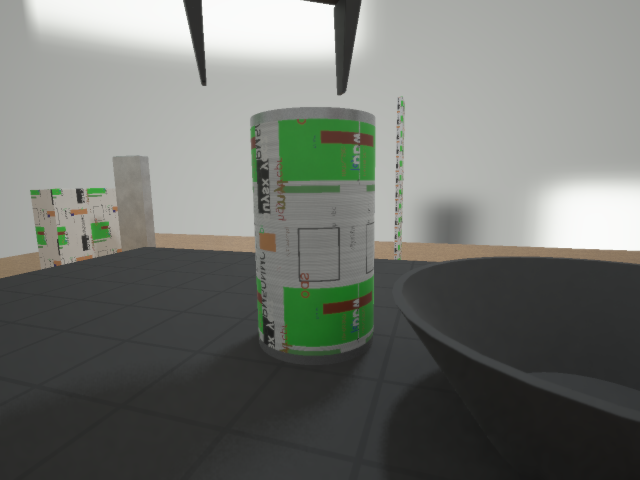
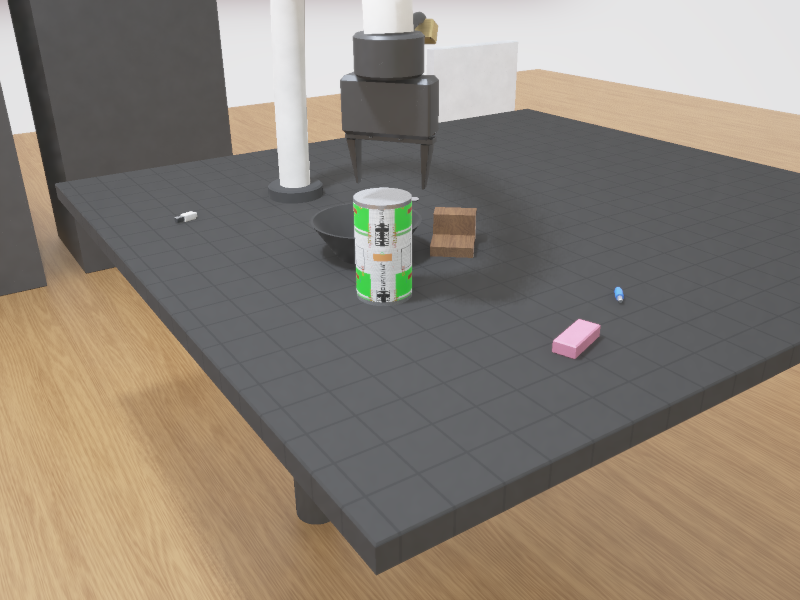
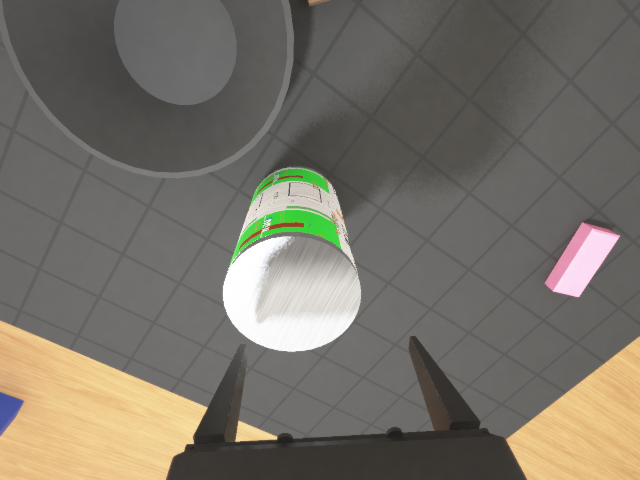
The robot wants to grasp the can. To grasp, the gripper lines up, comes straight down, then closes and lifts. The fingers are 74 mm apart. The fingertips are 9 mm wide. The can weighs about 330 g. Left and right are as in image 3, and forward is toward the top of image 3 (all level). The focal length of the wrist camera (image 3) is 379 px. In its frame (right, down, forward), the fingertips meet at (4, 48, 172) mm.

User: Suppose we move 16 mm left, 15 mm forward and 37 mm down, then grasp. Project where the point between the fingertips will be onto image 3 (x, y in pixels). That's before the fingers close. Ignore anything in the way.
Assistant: (293, 276)

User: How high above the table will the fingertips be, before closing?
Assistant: 103 mm

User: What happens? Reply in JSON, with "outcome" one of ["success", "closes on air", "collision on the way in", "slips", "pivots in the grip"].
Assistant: {"outcome": "success"}
